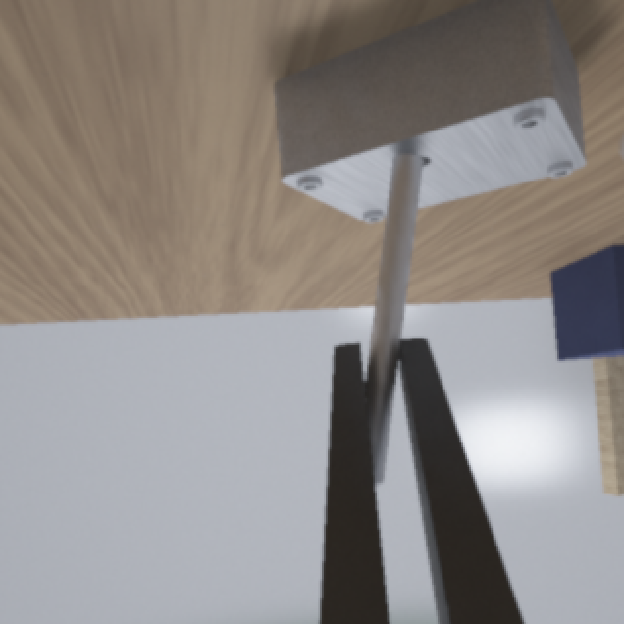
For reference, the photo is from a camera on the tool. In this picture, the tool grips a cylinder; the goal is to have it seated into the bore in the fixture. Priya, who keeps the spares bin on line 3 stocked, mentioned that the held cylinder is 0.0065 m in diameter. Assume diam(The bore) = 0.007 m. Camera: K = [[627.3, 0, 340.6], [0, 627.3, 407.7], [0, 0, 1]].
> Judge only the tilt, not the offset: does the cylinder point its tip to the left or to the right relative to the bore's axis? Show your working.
Tip at (408, 155)
50 mm back along its center line: (379, 388)
If it were straight, that would be at (428, 389)
The difference has a component of 48.3 px to the left
At about 4.71 px/mm, that's 48.3 / 4.71 = 10.3 mm
Its tail end leans asin(10.3 / 50) = 12° that way, so its tip points to the right
Answer: right
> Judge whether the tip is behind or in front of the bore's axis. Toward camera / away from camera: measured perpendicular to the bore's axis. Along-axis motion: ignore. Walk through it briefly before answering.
Tip at (408, 155), bore at (415, 162)
Gap along the axis ≈ 0.6 mm
Pushed straight in, it lands at (408, 152)
Its miss has a component of 10.7 px toward the viewer
Scale that way ≈ 1.75 px/mm
Offset = 10.7 / 1.75 = 6.1 mm
Answer: in front
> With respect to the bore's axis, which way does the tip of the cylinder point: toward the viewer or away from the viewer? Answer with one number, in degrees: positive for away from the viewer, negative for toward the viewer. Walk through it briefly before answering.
If it were straight, the cylinder would be seen about 69° from end-on
It's seen about 67° from end-on
Its tail end leans 69 - 67 = 2° toward the viewer, so its tip points away from the viewer
Answer: 2
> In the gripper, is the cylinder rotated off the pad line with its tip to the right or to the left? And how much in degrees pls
12° right
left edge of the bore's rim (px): (399, 164)
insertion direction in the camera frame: [-0.09, -1.00, 0.00]
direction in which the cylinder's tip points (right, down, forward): [0.12, -0.99, 0.01]
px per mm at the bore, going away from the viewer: 1.7
